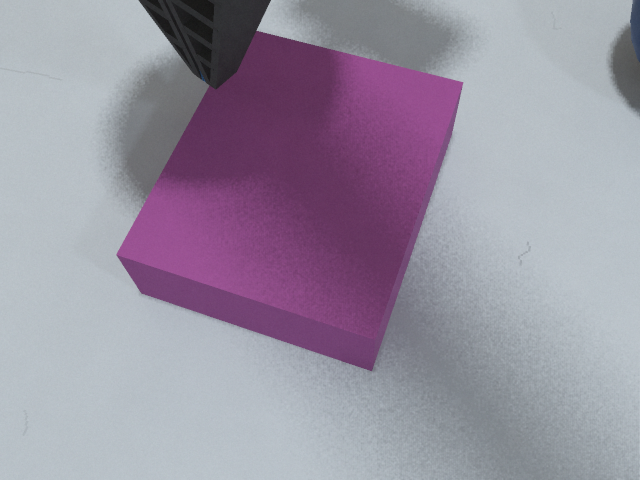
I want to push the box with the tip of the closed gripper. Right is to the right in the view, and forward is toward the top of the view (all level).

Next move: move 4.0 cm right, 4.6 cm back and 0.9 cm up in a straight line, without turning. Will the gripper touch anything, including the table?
No
